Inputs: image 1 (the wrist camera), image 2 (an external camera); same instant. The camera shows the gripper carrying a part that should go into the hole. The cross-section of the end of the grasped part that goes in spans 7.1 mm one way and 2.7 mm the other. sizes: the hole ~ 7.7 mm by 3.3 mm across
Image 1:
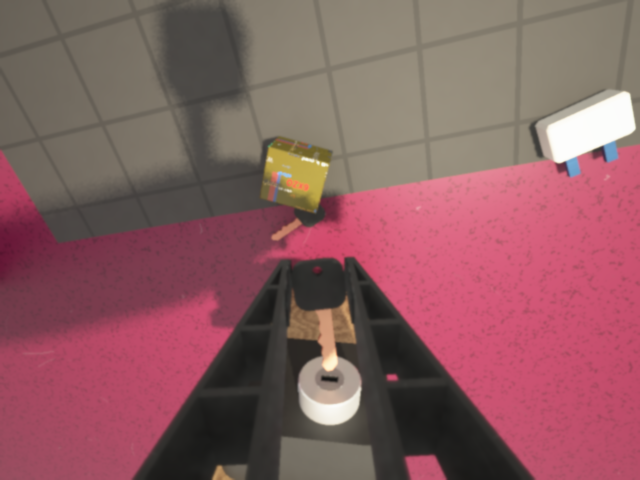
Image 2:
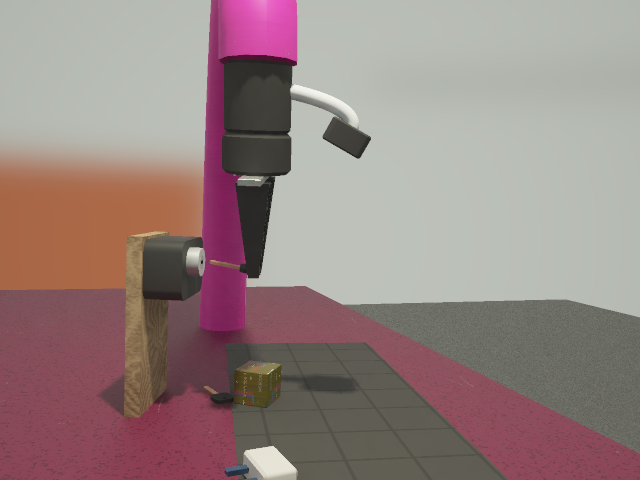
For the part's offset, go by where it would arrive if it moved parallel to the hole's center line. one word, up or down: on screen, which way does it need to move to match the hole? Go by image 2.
down

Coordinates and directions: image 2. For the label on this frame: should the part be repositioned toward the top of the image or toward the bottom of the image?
Bottom

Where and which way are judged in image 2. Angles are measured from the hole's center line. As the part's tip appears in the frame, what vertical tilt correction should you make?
Tip tilted down

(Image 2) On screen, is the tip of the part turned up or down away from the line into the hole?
up

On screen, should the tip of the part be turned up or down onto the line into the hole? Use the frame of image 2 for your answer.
down

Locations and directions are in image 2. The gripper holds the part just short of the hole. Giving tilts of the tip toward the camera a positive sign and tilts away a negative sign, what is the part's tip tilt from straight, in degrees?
+9°

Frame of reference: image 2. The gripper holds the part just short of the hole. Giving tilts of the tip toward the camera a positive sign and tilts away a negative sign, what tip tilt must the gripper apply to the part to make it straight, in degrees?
-9°
